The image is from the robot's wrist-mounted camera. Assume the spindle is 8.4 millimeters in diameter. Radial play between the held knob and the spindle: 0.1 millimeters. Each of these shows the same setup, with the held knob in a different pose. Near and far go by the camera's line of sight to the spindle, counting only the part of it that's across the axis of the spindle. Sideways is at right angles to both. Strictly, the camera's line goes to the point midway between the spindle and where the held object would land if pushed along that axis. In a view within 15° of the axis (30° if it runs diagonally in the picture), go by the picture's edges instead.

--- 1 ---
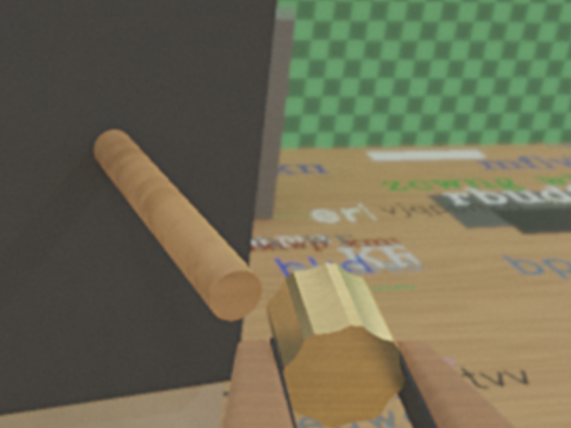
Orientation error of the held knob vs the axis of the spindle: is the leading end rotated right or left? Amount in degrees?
13° right
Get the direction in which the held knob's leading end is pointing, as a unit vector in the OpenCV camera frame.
[-0.01, -0.47, 0.88]

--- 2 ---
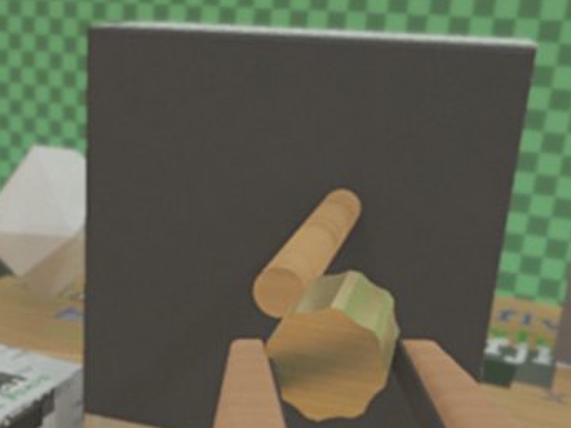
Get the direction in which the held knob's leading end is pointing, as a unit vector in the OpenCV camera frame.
[0.34, -0.28, 0.90]

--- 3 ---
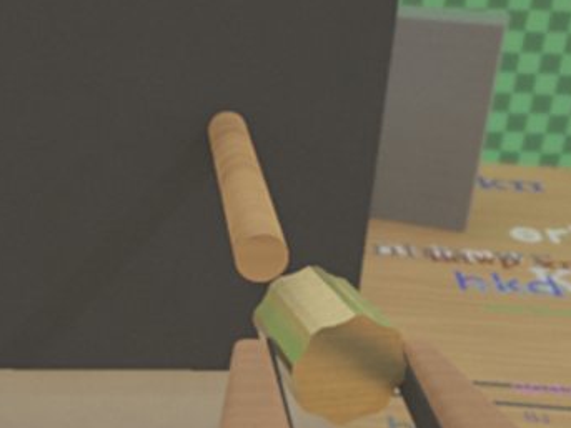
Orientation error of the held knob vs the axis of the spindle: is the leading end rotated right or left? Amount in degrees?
11° left
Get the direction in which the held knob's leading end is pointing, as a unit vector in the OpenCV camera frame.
[-0.17, -0.37, 0.91]
